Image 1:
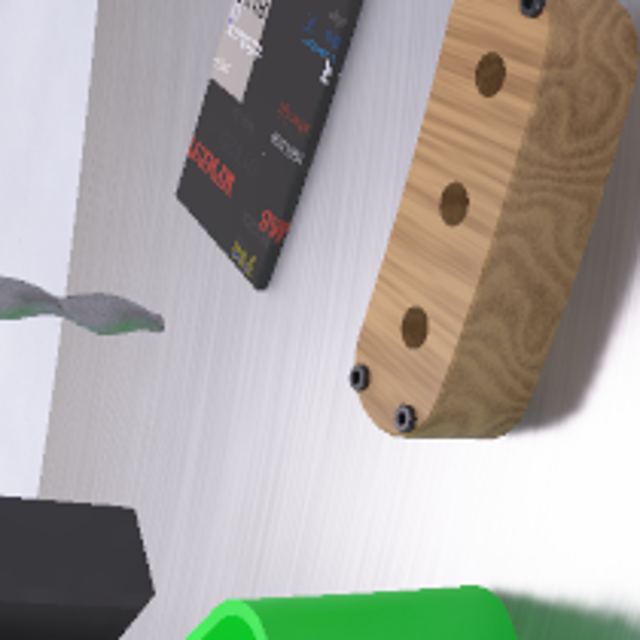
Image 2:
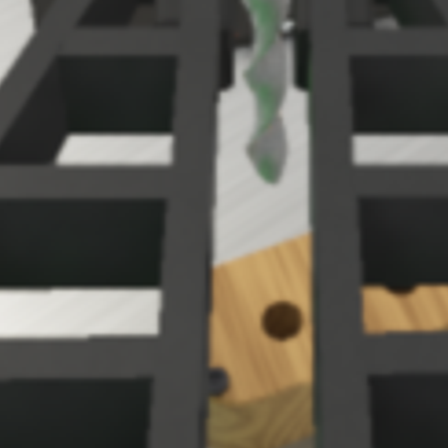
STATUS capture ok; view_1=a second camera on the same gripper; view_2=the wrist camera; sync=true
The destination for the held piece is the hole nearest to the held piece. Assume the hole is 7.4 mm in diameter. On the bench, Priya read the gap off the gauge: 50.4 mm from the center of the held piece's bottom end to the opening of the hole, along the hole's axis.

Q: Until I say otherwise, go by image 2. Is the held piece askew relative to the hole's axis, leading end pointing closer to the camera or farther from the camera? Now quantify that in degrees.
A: 5 degrees closer
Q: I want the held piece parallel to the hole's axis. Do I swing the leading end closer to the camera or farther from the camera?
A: Farther
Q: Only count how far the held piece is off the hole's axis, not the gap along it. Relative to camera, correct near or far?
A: Far
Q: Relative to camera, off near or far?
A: Near
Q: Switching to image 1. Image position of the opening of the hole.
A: (414, 327)
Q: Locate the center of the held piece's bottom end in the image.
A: (156, 323)
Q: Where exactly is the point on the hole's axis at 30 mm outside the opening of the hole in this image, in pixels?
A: (270, 314)
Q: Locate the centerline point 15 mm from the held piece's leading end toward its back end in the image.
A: (62, 307)
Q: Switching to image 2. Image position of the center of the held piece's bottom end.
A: (265, 170)
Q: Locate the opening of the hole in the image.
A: (282, 320)
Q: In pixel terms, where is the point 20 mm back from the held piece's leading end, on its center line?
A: (265, 75)
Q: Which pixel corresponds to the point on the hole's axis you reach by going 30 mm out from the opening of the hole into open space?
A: (278, 229)
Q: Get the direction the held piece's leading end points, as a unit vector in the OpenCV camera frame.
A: [-0.04, 0.75, 0.66]
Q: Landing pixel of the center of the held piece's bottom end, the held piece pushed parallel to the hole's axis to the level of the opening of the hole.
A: (273, 334)
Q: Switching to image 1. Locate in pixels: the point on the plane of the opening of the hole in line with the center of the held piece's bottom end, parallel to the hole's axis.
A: (416, 343)
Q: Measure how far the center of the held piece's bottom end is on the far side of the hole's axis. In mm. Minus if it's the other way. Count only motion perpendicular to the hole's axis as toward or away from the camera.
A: -0.8
